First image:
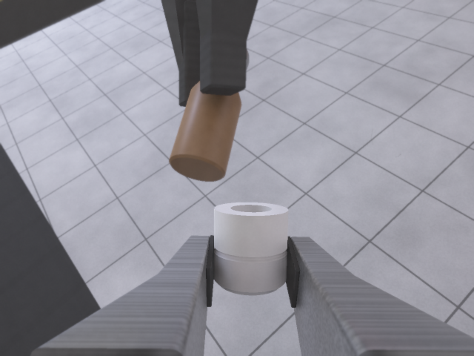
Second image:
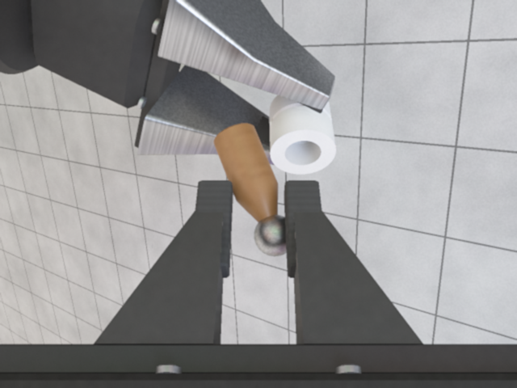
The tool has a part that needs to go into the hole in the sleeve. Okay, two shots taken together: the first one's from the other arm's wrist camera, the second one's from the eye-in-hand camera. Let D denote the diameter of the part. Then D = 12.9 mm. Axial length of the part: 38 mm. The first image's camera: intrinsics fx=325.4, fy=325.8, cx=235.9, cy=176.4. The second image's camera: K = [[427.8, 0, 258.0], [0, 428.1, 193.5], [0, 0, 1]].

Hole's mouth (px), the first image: [251, 208]
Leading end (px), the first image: [196, 170]
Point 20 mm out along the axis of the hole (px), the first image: [252, 145]
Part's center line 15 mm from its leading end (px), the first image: [212, 114]
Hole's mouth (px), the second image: [302, 153]
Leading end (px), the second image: [233, 134]
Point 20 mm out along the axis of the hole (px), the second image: [306, 198]
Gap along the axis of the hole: 13.8 mm
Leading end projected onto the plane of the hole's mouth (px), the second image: [235, 102]
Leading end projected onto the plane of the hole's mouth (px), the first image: [196, 231]

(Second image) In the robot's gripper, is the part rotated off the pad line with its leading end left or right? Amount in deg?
Left, 21.5 degrees

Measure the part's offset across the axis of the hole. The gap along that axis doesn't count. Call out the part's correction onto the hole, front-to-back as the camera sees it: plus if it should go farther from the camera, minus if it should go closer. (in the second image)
+24.5 mm

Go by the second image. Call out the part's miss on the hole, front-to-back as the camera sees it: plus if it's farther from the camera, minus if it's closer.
-24.5 mm

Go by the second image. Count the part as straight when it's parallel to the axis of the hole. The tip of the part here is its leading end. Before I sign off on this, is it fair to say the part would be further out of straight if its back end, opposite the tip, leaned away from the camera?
Yes

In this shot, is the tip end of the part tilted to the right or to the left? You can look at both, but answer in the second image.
It's tilted to the left.

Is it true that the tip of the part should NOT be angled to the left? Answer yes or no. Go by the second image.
yes
